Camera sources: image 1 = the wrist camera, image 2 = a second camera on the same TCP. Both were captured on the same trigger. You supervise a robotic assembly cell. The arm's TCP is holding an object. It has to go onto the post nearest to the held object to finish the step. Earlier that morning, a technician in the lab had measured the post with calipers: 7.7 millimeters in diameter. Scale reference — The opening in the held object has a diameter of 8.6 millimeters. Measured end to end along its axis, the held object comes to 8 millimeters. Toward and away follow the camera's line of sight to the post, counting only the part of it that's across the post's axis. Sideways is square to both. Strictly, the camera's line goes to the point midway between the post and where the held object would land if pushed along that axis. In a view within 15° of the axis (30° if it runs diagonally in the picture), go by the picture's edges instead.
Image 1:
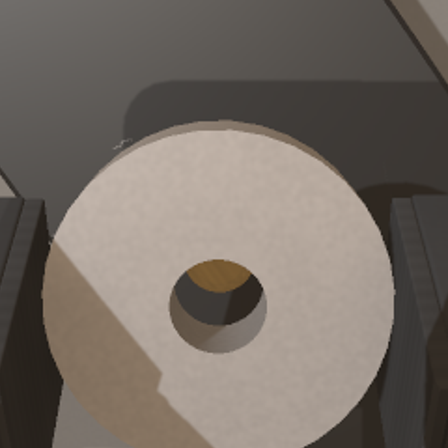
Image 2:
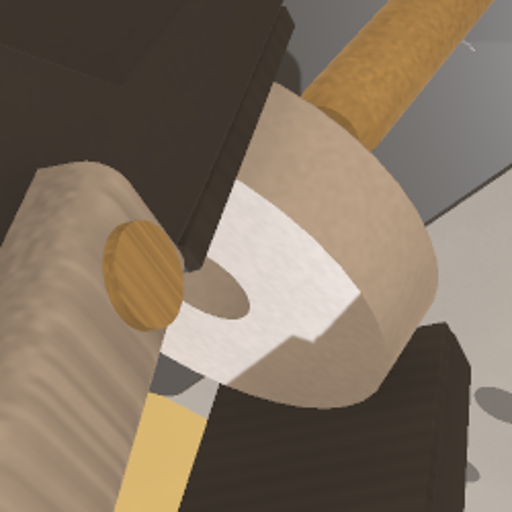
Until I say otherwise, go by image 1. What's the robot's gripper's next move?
It's lined up and straight, so push it straight on.
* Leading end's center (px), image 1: (218, 282)
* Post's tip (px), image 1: (219, 260)
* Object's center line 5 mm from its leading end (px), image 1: (218, 296)
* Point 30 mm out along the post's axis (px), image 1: (215, 351)
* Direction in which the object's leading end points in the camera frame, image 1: [0.04, -0.18, 0.98]
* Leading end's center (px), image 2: (263, 205)
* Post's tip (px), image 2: (332, 129)
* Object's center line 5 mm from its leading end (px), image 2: (225, 249)
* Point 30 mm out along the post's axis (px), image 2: (90, 408)
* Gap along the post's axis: 10.0 mm
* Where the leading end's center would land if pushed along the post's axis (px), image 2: (330, 128)
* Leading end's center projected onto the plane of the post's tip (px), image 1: (219, 258)
